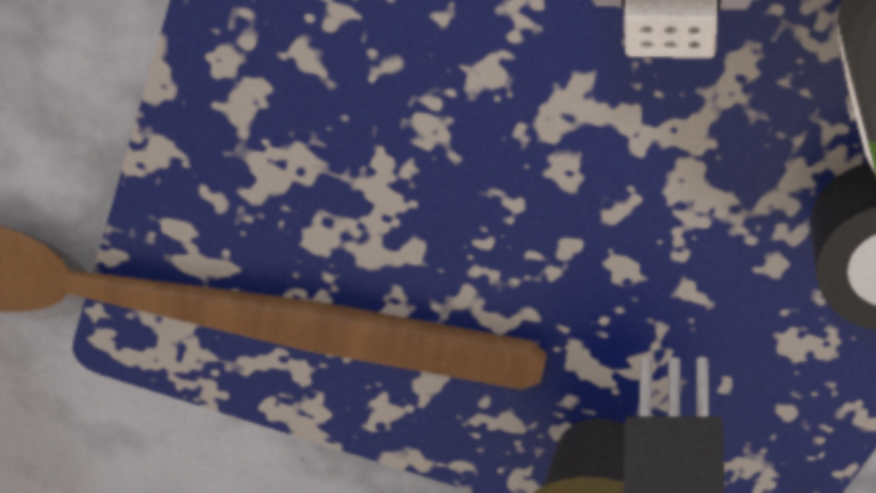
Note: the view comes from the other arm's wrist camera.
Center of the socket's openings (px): (670, 38)
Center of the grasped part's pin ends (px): (674, 364)
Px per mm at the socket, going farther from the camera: 4.2
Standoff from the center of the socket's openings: 45.1 mm
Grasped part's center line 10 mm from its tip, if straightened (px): (672, 447)
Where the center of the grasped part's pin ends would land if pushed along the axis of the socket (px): (678, 71)
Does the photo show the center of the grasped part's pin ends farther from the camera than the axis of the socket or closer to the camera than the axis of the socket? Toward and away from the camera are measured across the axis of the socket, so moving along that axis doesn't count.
Farther
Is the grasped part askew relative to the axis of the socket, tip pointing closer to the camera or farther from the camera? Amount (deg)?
Farther, 1°
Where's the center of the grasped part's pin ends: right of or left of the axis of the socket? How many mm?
Right, 1.3 mm
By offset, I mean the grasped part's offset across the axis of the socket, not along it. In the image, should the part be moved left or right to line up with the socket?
Left
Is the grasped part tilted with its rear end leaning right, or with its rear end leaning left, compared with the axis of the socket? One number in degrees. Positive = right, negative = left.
1
